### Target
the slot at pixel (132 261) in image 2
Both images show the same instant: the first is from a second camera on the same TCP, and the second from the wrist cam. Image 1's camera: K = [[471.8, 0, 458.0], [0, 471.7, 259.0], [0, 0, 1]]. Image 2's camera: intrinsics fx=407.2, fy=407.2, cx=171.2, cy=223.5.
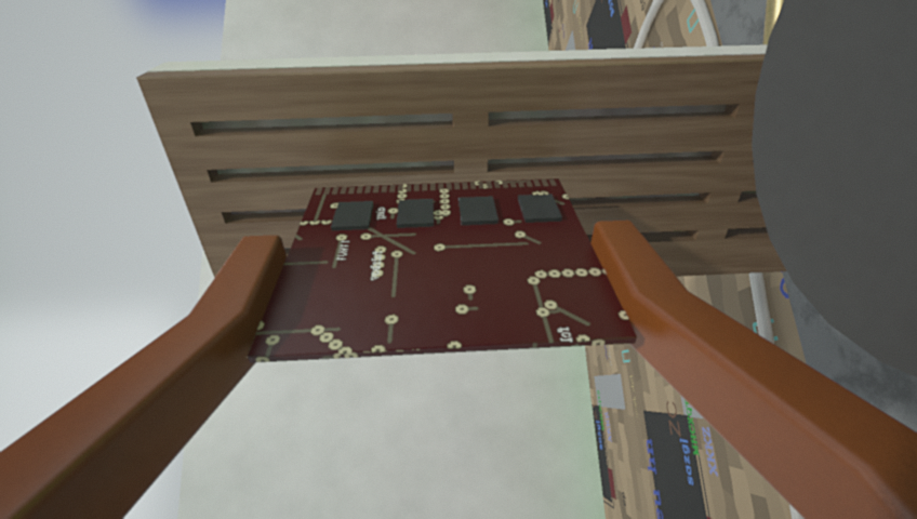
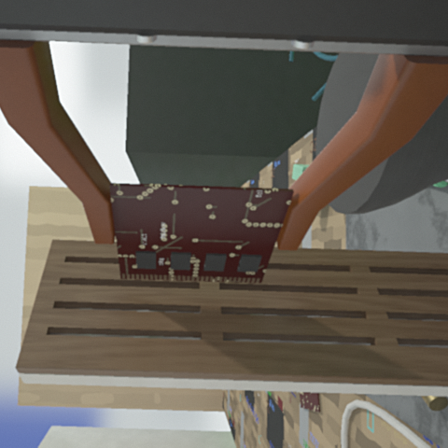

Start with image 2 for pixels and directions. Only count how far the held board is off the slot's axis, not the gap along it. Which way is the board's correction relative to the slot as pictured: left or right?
Left
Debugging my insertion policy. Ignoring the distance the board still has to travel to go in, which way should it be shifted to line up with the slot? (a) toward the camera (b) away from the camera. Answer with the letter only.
b
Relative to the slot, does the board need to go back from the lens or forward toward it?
Back from the lens, 14.8 mm.
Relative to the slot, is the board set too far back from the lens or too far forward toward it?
Too far forward toward the lens, 14.8 mm.
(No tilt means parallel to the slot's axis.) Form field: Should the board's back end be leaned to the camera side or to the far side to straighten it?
The back end should be leaned 2° to the far side.
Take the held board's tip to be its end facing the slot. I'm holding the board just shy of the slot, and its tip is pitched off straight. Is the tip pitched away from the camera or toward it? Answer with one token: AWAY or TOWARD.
AWAY
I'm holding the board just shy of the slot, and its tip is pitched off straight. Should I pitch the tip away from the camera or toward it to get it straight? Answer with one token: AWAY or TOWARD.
TOWARD
